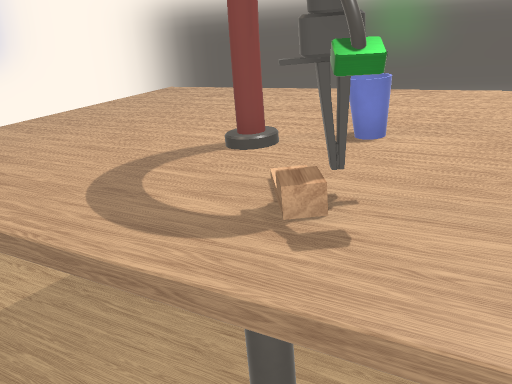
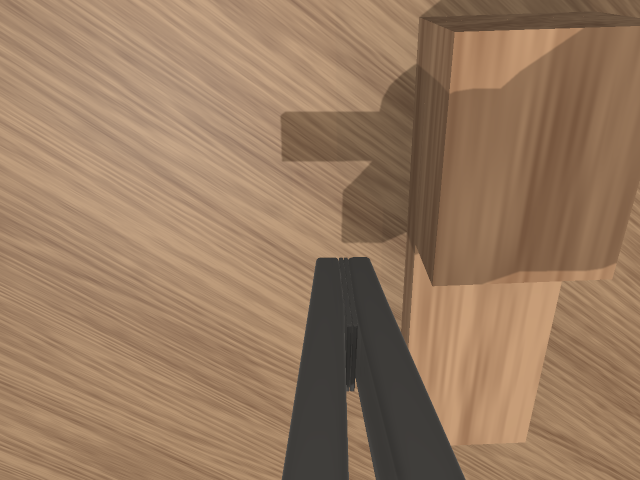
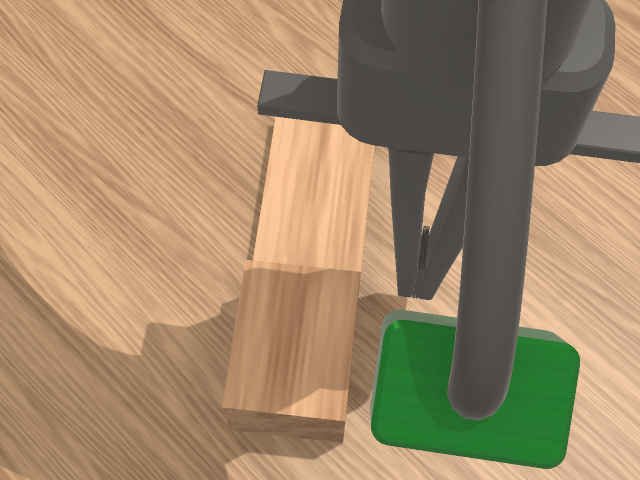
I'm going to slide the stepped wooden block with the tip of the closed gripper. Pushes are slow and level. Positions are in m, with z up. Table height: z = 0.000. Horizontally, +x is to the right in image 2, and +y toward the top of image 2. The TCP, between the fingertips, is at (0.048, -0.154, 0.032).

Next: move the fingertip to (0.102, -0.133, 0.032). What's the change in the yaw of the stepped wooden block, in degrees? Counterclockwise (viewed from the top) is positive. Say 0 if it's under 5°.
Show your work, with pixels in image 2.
The push goes from (342, 287) to (552, 218).
In image 2, it goes mostly right.
The center of mass is at (496, 227). Projected to the push's height, it's at (518, 257).
The push's line passes above the center of mass.
Pushing right, above the center of mass, turns it clockwise.
Answer: -16
